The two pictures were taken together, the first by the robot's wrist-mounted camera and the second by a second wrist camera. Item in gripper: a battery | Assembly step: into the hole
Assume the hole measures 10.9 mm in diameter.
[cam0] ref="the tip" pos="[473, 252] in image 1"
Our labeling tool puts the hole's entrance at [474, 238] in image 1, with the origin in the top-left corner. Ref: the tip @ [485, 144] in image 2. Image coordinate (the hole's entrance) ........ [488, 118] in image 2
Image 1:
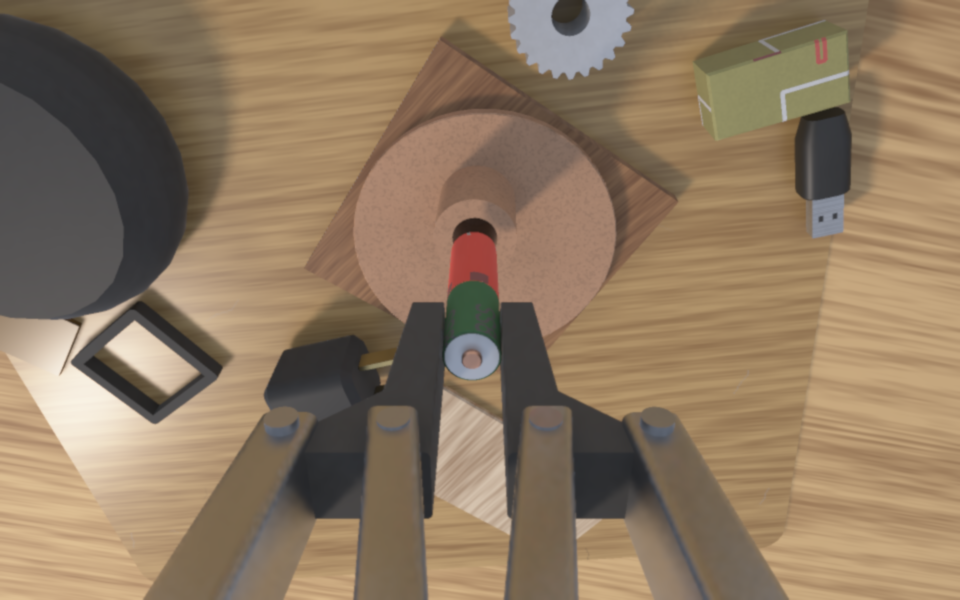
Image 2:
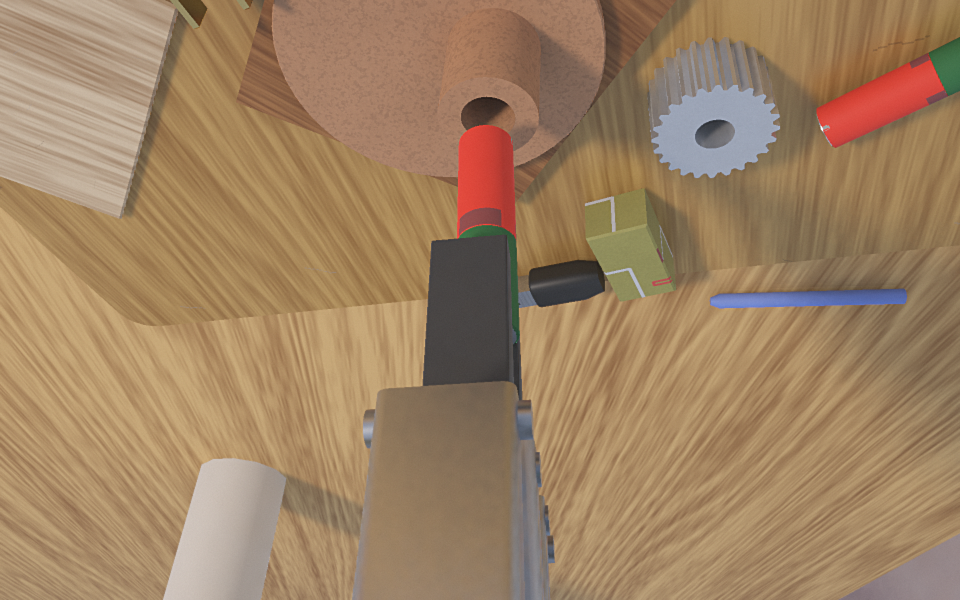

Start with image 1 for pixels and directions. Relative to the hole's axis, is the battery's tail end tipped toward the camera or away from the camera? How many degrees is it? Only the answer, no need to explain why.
4° toward

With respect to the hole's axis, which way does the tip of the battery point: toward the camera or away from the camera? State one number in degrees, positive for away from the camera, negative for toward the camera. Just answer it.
+4

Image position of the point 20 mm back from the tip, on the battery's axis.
[473, 292]

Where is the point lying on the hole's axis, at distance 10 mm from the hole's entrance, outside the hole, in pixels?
[473, 258]

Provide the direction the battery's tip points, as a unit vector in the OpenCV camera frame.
[0.00, -0.47, 0.88]

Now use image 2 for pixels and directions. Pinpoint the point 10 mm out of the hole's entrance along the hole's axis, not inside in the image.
[484, 154]

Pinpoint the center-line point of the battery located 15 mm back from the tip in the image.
[486, 202]

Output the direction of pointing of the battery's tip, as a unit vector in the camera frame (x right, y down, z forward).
[0.00, -0.83, 0.56]

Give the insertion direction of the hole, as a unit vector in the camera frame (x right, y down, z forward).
[0.07, -0.82, 0.57]

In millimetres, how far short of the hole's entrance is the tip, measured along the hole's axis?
7 mm

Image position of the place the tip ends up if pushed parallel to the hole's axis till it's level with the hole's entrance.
[488, 118]

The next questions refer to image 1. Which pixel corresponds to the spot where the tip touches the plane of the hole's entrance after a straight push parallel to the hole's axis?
[474, 238]

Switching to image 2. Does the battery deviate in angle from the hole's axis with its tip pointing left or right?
left
